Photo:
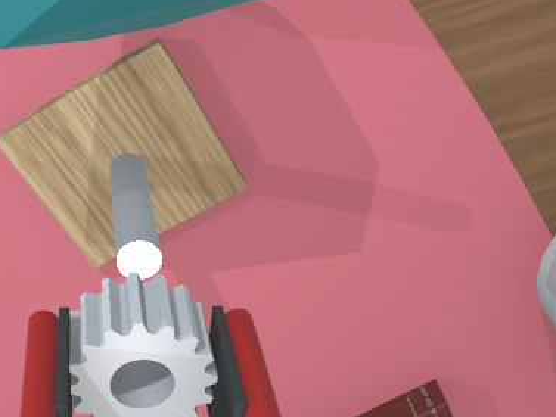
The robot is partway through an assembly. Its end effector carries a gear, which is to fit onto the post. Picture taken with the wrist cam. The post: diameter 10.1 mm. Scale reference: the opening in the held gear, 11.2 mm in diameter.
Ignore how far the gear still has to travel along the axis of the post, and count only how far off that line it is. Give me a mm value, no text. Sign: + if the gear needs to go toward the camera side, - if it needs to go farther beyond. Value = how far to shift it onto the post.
-2.3
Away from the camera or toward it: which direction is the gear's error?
Toward the camera.
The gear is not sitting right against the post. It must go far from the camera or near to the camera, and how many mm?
Far from the camera, by 2.3 mm.
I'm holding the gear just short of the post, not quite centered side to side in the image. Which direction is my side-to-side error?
Leftward.
